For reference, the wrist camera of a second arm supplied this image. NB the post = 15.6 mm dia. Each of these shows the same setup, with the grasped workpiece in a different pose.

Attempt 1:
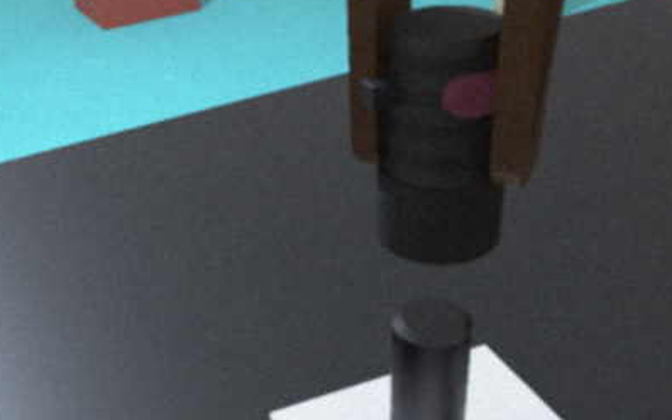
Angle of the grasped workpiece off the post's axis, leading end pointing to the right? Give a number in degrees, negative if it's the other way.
0
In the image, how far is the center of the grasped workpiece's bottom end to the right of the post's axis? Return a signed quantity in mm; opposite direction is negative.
0
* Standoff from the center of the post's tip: 19 mm

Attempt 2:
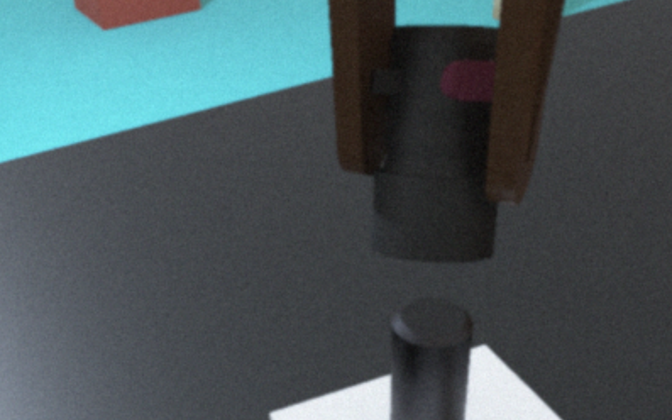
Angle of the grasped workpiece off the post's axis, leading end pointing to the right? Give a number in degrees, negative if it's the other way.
-1
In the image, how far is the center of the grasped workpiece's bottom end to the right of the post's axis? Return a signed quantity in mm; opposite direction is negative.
-1
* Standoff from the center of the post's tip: 17 mm

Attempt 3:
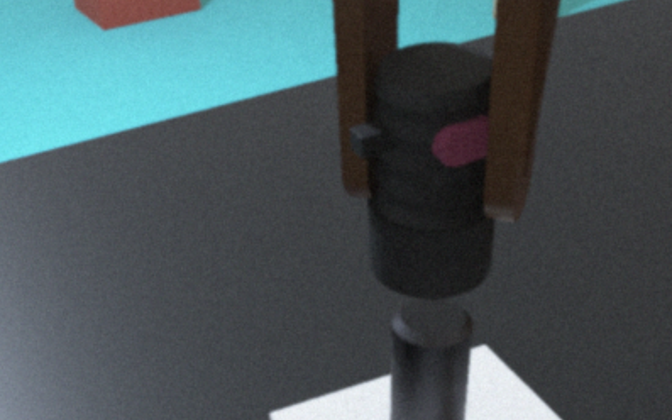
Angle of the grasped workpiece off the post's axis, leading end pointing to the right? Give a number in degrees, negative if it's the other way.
1
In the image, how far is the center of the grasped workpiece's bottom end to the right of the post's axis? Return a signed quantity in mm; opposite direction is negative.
-1
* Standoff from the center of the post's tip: 14 mm

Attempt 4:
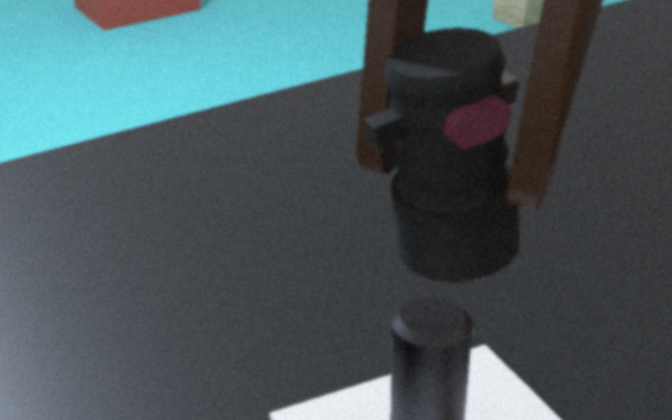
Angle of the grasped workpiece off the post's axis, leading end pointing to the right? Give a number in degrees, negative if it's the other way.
7
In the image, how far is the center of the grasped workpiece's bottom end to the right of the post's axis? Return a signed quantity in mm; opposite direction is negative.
4
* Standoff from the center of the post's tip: 15 mm

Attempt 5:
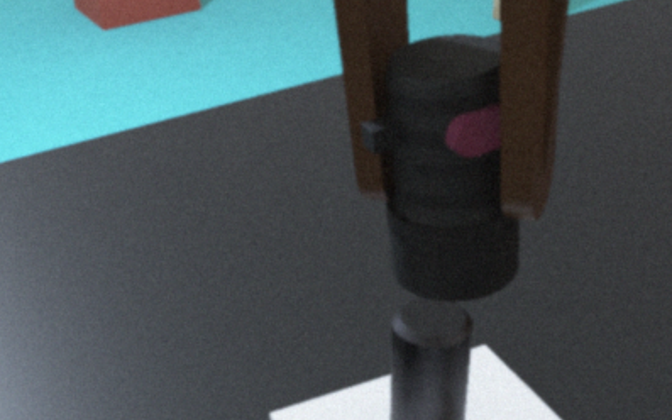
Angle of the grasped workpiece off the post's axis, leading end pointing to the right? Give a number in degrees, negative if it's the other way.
5
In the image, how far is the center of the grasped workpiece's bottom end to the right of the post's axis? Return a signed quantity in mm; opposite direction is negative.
3
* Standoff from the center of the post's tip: 16 mm

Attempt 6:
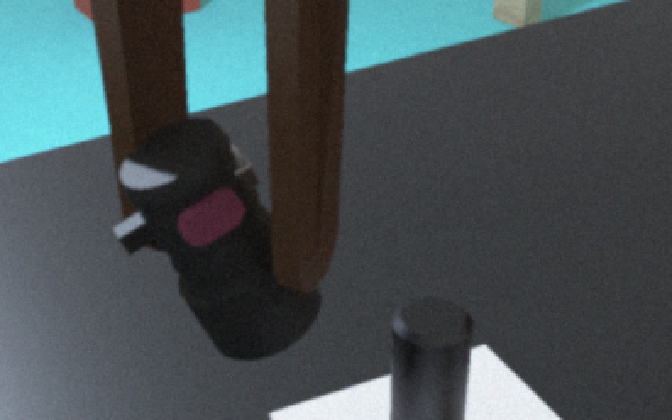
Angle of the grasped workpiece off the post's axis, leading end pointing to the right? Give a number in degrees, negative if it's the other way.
19
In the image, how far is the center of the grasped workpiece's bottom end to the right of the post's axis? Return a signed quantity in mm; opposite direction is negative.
-31
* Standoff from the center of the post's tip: 6 mm

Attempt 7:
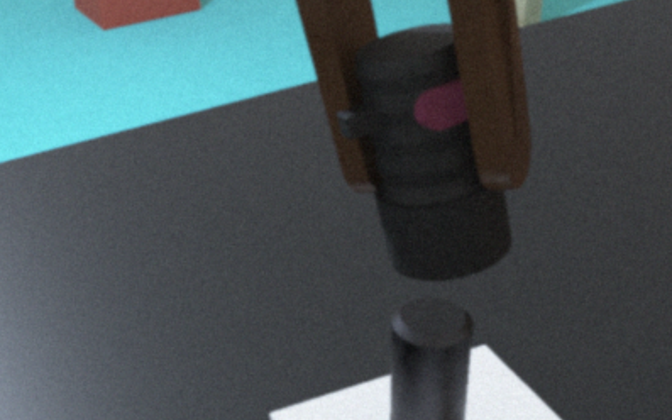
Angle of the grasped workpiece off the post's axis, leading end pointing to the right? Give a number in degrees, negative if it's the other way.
13
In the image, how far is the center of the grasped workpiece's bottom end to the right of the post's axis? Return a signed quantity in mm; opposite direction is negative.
2
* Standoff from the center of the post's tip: 16 mm

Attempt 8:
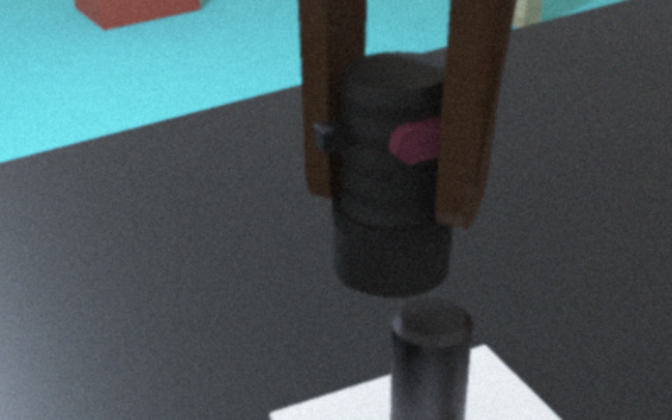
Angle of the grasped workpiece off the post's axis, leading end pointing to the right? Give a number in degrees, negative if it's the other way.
0
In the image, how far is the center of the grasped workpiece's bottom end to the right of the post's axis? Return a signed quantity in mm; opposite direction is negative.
-8
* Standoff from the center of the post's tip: 10 mm
